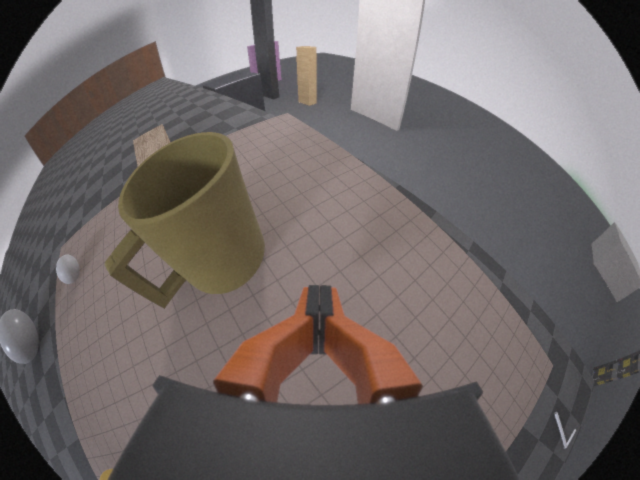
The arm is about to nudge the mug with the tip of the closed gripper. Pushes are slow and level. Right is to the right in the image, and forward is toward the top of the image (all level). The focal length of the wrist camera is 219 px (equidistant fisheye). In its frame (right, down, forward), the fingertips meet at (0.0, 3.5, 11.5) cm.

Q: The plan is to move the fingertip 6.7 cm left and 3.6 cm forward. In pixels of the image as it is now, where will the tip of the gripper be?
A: (218, 246)

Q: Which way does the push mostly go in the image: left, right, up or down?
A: left

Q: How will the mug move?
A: It slides along with almost no turn.

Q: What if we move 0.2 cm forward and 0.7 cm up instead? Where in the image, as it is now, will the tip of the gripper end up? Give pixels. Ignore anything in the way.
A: (319, 296)

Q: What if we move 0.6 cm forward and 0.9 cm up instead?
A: (319, 289)
